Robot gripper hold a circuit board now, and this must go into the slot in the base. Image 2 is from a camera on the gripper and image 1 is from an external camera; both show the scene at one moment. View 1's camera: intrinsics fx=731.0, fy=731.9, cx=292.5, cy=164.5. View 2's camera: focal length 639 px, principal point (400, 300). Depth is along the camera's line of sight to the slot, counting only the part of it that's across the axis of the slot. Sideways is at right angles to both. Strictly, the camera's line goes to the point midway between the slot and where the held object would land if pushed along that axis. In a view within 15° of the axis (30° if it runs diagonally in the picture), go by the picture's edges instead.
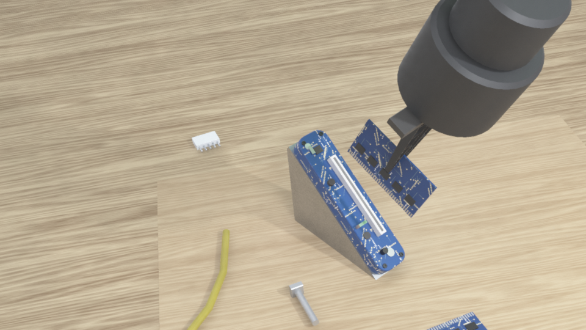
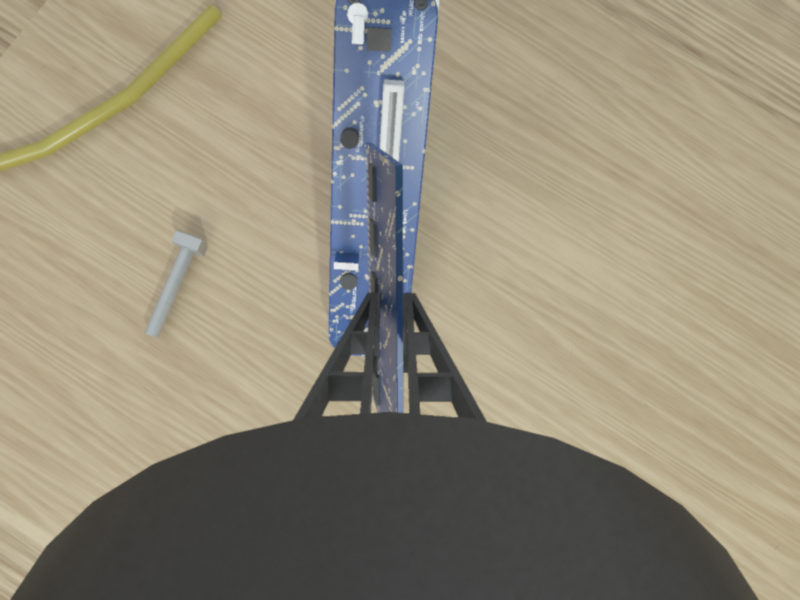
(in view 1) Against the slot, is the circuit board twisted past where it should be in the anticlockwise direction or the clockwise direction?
anticlockwise
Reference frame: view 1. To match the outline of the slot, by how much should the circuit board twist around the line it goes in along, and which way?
Clockwise, 3°.
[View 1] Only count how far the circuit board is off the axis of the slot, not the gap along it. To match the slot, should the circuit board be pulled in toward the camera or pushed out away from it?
Pushed out
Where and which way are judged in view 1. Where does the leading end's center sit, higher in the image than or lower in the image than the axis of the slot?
Lower
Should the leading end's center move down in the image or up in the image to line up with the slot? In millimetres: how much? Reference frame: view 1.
Up, 4 mm
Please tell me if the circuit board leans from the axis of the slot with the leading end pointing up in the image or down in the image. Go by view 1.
Down
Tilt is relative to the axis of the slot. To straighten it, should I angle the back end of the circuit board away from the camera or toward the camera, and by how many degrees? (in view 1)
Toward the camera, 11 degrees
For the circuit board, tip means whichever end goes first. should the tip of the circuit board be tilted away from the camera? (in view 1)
yes
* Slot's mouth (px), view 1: (358, 193)
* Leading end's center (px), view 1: (379, 183)
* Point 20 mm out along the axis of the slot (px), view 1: (368, 186)
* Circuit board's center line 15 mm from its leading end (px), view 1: (387, 172)
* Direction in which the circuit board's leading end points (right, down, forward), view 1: [-0.34, 0.59, 0.73]
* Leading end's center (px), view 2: (371, 276)
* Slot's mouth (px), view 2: (385, 206)
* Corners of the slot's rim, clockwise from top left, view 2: (389, 94), (397, 94), (382, 300), (376, 299)
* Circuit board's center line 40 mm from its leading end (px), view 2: (399, 331)
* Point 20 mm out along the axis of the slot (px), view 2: (385, 232)
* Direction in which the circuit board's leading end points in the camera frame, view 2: [-0.20, -0.34, 0.92]
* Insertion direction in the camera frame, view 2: [-0.01, -0.52, 0.85]
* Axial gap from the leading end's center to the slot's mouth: 40 mm
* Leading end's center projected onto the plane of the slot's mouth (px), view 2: (375, 217)
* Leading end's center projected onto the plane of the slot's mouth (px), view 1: (358, 199)
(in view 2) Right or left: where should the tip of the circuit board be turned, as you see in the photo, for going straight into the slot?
right
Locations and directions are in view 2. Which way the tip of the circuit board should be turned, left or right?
It should be turned to the right.
